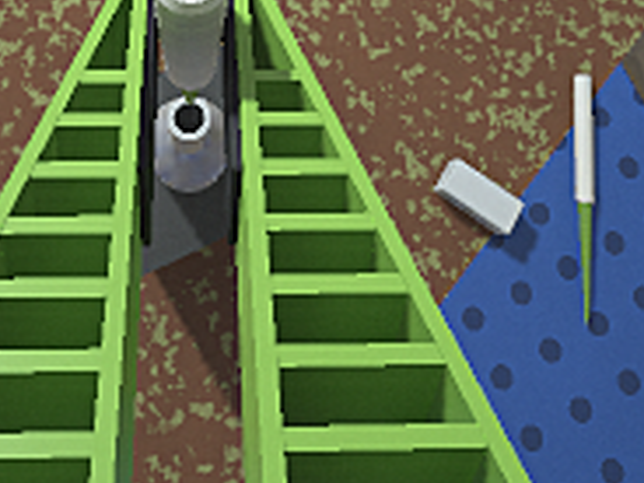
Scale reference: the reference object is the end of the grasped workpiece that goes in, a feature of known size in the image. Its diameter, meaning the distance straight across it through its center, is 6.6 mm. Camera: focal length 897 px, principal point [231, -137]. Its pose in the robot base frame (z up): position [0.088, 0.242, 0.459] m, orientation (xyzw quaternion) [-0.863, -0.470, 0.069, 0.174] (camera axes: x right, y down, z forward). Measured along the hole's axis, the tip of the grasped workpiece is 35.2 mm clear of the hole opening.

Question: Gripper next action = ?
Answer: It's lined up and straight, so slide it straight in.
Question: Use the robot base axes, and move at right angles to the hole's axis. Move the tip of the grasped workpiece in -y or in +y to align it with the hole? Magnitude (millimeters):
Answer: 0 mm
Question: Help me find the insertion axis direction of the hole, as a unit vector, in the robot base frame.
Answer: [0.00, 0.00, -1.00]
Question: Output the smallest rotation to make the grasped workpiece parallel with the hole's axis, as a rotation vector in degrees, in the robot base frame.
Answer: [0, 0, 0]
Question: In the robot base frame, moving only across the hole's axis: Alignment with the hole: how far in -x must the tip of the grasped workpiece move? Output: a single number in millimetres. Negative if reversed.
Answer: 0
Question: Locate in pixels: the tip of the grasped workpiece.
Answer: [190, 102]
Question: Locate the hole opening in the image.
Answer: [189, 117]
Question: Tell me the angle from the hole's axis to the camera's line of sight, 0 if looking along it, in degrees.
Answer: 6 deg
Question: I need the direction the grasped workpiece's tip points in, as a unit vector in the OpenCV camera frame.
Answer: [-0.04, 0.37, 0.93]
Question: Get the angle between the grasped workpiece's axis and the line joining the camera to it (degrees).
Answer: 7 deg
